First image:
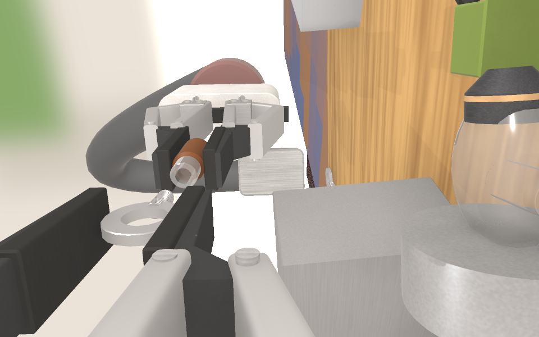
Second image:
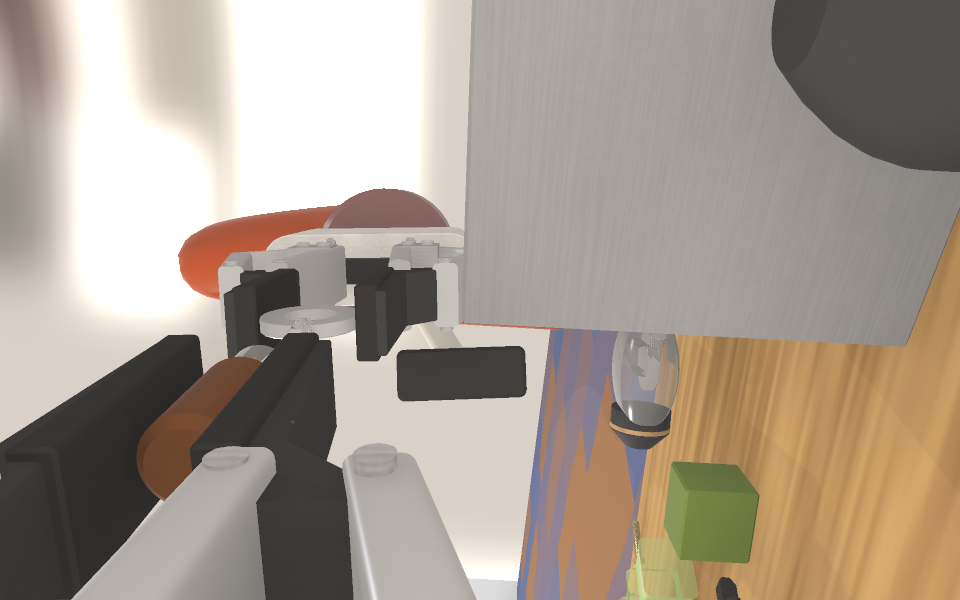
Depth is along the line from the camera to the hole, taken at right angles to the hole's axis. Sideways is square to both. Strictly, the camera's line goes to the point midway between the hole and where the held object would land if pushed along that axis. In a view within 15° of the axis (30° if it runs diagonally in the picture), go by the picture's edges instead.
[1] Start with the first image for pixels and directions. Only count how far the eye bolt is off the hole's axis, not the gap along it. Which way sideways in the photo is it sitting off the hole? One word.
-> left
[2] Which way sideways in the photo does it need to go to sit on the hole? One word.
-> right
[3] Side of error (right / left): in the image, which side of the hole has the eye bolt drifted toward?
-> Left
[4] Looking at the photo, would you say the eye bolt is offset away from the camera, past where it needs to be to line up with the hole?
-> No
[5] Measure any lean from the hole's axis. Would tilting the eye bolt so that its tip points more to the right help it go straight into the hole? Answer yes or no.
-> no
